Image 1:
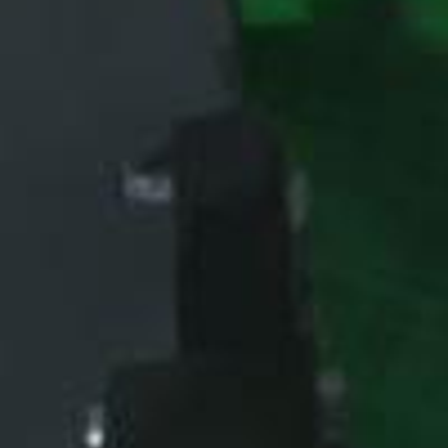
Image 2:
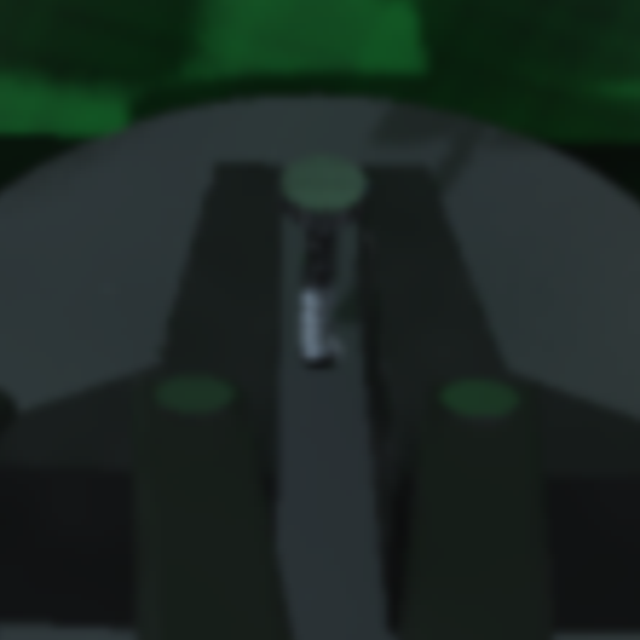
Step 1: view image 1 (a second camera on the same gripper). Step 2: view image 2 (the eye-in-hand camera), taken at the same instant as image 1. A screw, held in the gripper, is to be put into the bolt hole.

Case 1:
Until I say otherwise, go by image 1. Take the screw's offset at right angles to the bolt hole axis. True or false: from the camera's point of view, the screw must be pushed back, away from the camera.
True
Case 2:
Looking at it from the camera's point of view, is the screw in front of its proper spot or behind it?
front
